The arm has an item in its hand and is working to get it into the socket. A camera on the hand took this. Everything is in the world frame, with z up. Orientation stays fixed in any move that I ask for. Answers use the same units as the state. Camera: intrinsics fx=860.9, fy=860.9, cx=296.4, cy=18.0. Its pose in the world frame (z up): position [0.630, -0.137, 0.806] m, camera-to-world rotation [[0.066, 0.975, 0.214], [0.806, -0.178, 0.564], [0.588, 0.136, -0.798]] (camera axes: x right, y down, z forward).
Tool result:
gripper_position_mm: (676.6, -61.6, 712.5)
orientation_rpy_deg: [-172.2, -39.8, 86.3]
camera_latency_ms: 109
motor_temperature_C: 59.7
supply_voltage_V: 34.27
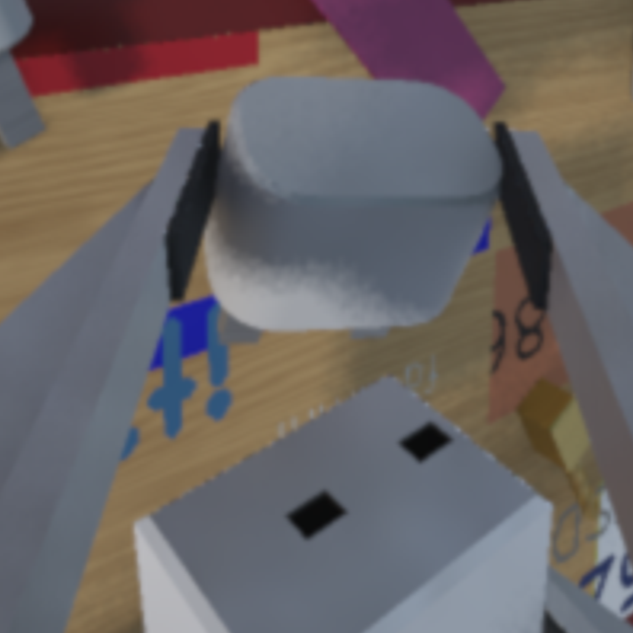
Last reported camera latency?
109 ms
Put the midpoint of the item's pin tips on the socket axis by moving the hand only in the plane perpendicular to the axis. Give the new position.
(678.7, -63.1, 732.2)
